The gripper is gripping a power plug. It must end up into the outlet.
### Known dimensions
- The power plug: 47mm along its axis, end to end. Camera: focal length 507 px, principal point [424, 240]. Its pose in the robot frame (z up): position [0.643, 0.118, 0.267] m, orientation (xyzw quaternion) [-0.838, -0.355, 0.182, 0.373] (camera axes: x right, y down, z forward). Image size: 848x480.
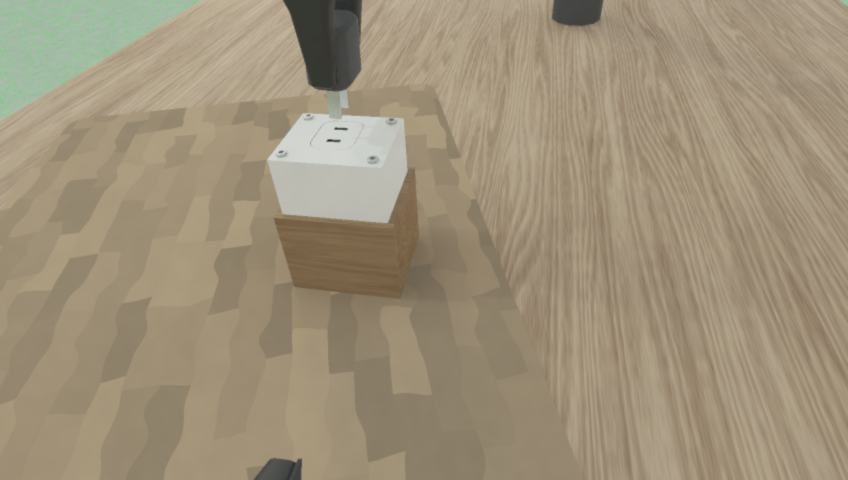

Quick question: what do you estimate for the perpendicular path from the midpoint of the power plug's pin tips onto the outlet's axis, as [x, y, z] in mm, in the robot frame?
[-0.5, -3.1, 0.0]
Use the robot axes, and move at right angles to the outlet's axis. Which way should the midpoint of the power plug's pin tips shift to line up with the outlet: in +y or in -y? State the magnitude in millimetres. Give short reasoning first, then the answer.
Move right ≈ -2.9 mm, along [0.52, 0.85, 0.00]
Move away from the camera ≈ -1.2 mm, along [-0.85, 0.52, 0.00]
y: -2.9 × 0.85 + -1.2 × 0.52 = -3.1 mm
Final answer: -y, 3.1 mm
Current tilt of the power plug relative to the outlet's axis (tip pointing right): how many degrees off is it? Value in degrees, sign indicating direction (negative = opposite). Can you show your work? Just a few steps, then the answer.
Tip at [339, 112]
10 mm back along its center line: [337, 94]
If it were straight, that would be at [336, 94]
The difference has a component of 0.9 px right
At about 2.0 px/mm, that's 0.9 / 2.0 = 0.4 mm
Its back end leans asin(0.4 / 10) = 2° that way, so its tip points left
Final answer: -2
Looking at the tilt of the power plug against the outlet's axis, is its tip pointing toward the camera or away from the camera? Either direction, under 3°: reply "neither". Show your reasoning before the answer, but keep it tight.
Tip at [339, 112]
10 mm back along its center line: [337, 94]
If it were straight, that would be at [336, 94]
The difference has a component of 0.1 px toward the camera
At about 0.85 px/mm, that's 0.1 / 0.85 = 0.1 mm
Its back end leans asin(0.1 / 10) = 1° that way, so its tip points away from the camera
Final answer: neither
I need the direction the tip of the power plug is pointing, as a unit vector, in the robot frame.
[-0.04, -0.03, -1.00]
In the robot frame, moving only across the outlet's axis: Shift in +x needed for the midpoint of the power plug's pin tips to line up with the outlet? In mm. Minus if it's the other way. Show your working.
Move right ≈ -2.9 mm, along [0.52, 0.85, 0.00]
Move away from the camera ≈ -1.2 mm, along [-0.85, 0.52, 0.00]
x: -2.9 × 0.52 + -1.2 × -0.85 = -0.5 mm
Final answer: -0.5
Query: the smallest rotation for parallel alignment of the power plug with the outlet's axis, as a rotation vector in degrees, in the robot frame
[2, -2, 0]
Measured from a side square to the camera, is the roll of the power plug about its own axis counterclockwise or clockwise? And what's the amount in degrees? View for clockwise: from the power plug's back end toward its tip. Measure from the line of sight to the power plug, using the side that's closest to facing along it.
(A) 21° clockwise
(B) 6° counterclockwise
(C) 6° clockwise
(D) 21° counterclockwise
A
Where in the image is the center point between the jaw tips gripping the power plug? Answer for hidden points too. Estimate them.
[337, 69]
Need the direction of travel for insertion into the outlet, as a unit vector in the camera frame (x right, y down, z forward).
[0.04, 0.75, 0.66]
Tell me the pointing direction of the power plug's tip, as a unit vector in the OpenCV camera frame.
[-0.01, 0.75, 0.66]
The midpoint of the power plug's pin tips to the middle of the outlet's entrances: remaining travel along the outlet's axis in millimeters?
11.6 mm
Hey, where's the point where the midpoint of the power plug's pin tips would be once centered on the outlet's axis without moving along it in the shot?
[334, 114]
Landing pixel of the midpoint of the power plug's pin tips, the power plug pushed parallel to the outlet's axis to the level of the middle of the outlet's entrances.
[342, 132]
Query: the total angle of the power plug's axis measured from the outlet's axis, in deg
3°
